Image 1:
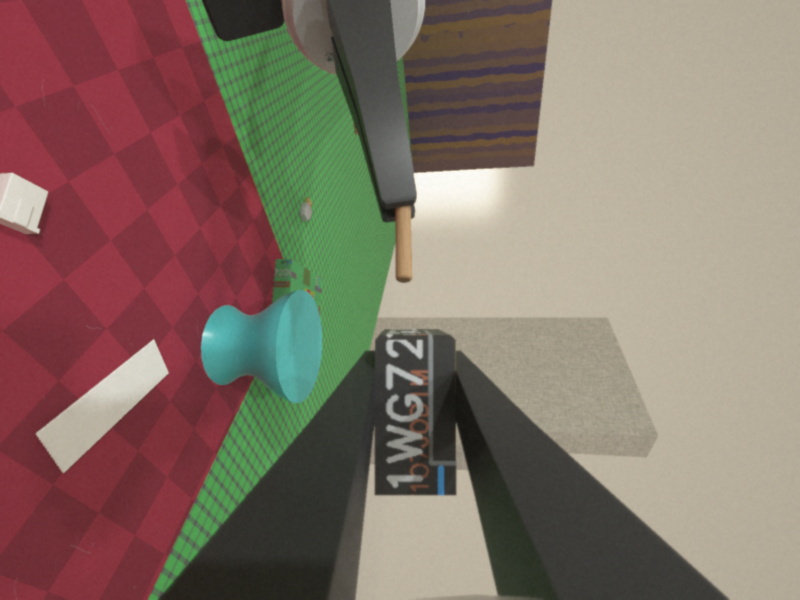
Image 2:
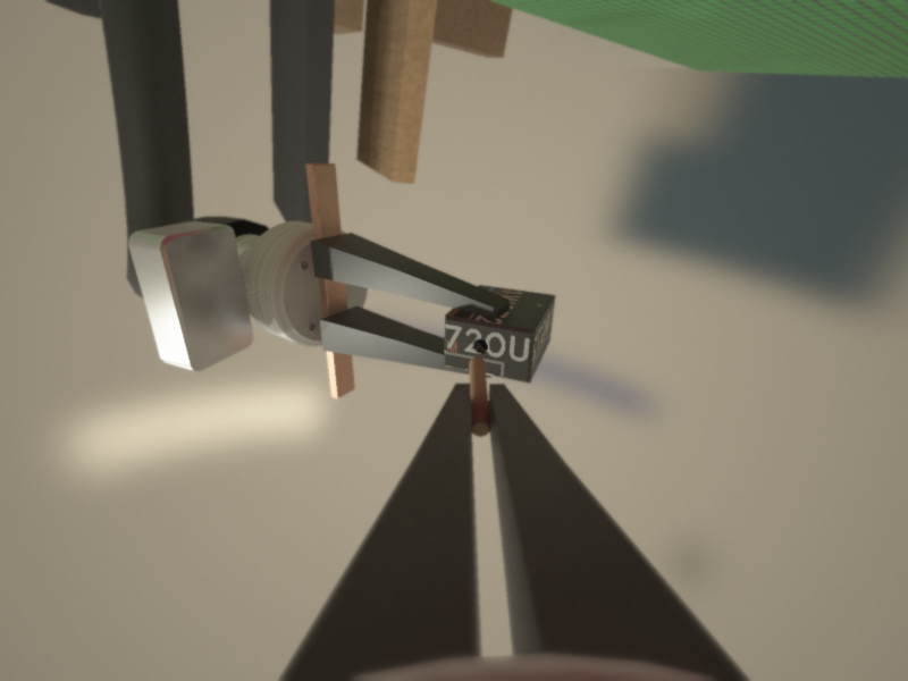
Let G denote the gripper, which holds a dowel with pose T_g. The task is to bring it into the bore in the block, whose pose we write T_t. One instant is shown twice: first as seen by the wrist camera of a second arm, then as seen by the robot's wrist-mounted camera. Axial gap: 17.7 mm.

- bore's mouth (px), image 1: (409,331)
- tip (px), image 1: (404,280)
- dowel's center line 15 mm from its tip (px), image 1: (403,242)
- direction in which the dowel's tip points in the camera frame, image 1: [0.01, 0.93, -0.37]
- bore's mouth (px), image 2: (480,346)
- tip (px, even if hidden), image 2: (477,363)
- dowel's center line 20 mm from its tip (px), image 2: (478,391)
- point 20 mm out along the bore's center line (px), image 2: (463,367)
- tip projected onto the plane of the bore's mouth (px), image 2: (491,344)
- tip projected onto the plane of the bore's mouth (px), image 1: (404,331)

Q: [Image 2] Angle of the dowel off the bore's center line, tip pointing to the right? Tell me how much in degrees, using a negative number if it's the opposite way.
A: -20

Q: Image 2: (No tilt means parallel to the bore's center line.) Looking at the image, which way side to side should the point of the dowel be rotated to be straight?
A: Right

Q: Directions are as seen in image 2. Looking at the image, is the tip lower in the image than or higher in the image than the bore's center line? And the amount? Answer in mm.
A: 1.7 mm higher

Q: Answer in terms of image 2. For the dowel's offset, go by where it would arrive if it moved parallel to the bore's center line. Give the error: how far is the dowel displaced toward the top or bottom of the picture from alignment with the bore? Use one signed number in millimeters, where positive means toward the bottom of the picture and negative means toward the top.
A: -1.7 mm

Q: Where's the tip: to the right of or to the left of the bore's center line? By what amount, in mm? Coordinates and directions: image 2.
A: 4.5 mm right

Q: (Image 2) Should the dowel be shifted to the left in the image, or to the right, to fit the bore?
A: It should be shifted to the left.

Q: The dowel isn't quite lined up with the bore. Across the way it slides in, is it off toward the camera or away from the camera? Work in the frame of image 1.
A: away

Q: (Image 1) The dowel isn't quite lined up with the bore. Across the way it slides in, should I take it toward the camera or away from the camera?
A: toward
